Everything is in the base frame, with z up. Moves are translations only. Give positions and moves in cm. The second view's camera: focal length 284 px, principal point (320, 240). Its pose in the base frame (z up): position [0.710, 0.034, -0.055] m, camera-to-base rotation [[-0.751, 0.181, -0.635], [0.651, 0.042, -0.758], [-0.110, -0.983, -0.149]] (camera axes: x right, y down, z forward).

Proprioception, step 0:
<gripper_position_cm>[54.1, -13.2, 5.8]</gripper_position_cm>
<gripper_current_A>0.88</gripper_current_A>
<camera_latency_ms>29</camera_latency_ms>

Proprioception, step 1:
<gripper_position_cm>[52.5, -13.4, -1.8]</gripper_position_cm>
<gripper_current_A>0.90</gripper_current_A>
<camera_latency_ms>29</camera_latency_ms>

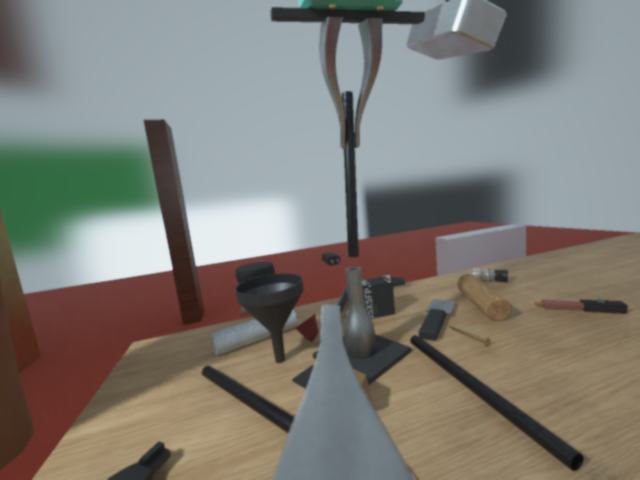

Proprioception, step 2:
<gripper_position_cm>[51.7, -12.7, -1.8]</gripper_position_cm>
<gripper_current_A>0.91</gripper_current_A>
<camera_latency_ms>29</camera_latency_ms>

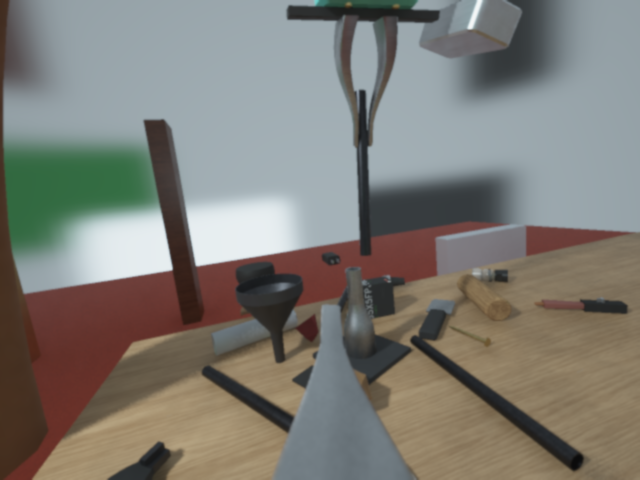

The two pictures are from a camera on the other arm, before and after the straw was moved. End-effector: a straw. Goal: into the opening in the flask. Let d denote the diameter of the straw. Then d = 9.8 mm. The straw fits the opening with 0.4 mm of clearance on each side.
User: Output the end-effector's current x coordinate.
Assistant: 51.7 cm
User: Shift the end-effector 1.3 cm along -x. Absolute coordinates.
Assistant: [50.4, -12.7, -1.8]
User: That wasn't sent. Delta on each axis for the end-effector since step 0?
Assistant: [-2.4, 0.5, -7.6]
